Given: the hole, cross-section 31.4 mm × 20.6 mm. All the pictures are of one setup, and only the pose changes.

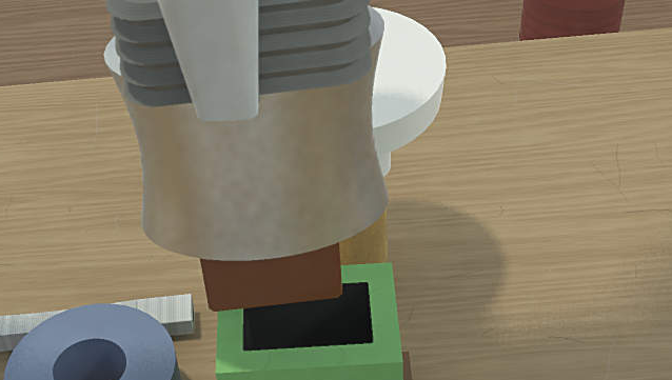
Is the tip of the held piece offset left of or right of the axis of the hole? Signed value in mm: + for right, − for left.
-7.1
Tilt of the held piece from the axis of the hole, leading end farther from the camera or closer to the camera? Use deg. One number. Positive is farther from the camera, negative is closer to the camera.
0
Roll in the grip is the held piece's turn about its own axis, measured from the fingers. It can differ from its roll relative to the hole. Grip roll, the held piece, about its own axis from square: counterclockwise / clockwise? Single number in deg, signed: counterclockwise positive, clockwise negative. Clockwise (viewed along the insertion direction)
7
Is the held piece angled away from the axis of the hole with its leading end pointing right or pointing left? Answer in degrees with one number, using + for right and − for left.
0
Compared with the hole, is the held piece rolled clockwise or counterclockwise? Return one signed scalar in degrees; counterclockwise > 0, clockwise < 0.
4
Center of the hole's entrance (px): (306, 315)
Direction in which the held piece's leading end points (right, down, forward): [0.09, 0.71, 0.69]

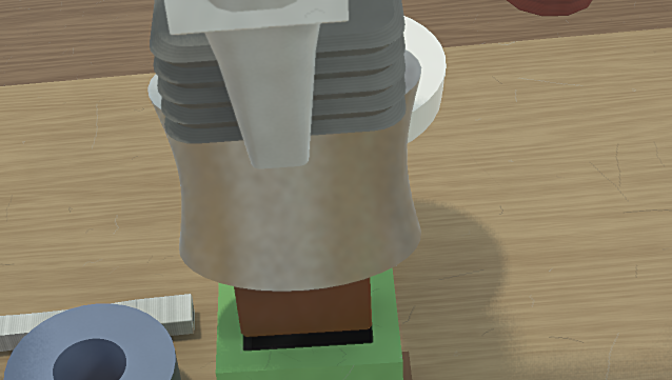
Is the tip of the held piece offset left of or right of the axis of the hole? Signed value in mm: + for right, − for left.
0.0
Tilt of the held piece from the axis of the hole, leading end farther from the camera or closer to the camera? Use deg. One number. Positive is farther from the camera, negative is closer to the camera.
0
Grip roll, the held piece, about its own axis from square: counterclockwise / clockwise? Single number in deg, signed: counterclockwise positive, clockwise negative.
0
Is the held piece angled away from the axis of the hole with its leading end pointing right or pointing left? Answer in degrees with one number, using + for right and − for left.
0
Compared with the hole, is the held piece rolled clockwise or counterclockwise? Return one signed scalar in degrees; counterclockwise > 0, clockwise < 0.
0
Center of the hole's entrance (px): (306, 315)
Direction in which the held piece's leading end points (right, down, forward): [0.09, 0.71, 0.69]

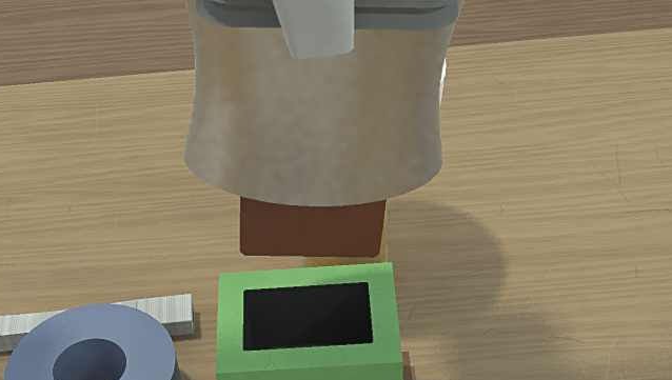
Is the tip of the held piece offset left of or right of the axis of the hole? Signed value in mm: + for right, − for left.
2.3
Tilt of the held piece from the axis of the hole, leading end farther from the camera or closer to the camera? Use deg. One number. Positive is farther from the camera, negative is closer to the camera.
1
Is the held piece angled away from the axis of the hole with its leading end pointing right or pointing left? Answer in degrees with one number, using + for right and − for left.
-6
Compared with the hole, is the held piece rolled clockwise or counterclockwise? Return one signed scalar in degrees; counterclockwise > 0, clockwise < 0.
0
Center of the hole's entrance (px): (306, 315)
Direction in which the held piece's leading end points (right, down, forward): [-0.02, 0.71, 0.71]

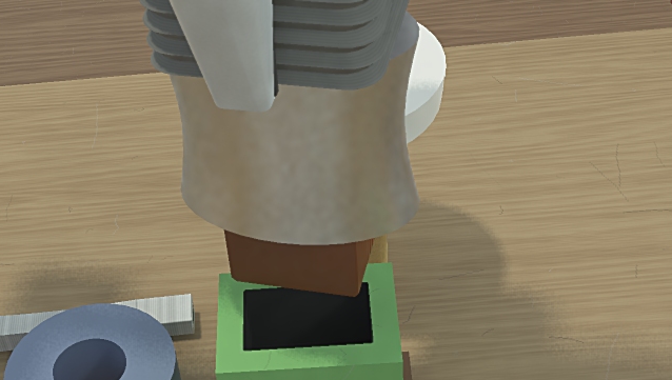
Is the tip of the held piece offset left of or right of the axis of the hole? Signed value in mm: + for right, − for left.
0.7
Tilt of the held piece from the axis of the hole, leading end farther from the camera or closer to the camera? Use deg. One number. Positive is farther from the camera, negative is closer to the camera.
0
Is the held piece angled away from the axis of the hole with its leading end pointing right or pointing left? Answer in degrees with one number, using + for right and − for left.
0
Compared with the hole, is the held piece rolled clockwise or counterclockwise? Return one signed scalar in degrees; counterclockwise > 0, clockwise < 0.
-15
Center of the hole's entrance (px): (306, 315)
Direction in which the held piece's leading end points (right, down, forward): [0.09, 0.71, 0.69]

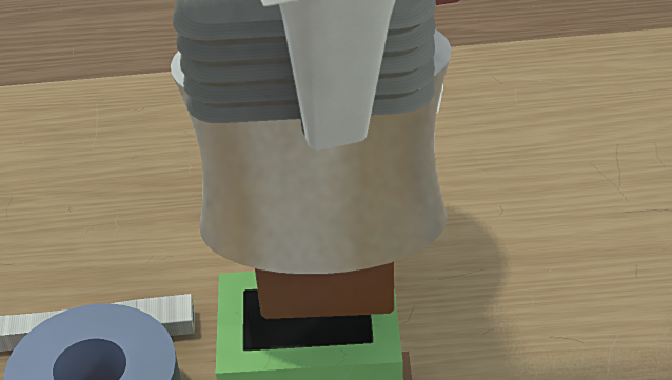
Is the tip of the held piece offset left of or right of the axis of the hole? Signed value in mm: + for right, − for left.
5.6
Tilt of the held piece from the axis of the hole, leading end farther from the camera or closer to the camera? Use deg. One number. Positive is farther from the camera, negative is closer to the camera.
1
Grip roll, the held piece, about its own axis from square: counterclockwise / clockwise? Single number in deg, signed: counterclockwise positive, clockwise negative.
-14
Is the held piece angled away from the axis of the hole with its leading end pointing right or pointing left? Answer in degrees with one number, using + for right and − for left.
0
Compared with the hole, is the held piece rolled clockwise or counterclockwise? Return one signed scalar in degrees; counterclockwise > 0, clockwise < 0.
-2
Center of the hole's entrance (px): (306, 315)
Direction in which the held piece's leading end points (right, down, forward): [0.09, 0.70, 0.71]

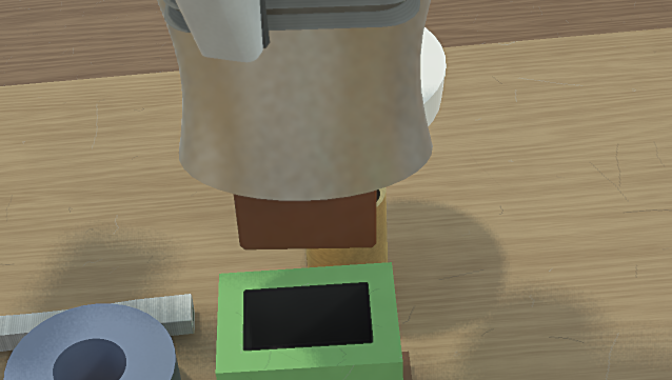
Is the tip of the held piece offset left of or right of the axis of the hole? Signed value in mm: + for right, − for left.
2.7
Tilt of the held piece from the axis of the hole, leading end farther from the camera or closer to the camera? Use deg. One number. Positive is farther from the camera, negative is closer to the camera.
2
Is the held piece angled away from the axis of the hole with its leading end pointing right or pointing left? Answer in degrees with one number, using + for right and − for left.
-1
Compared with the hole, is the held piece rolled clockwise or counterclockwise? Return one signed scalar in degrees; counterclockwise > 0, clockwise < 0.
-3
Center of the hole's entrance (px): (306, 315)
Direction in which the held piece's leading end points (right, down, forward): [0.07, 0.69, 0.72]

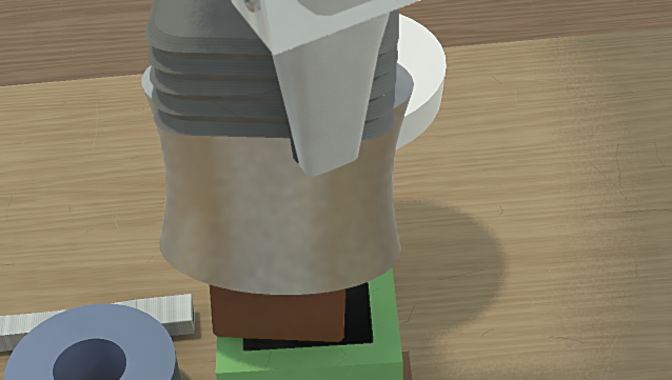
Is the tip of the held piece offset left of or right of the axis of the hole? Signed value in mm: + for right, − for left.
-6.2
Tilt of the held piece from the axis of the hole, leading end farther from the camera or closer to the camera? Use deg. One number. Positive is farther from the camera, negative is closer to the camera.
-1
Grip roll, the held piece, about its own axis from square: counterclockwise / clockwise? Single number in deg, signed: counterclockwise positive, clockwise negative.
-27
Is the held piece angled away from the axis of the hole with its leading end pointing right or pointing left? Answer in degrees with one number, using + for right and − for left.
-4
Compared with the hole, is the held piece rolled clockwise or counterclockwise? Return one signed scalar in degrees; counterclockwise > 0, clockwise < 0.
-4
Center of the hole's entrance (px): (306, 315)
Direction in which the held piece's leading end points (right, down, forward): [0.02, 0.74, 0.68]
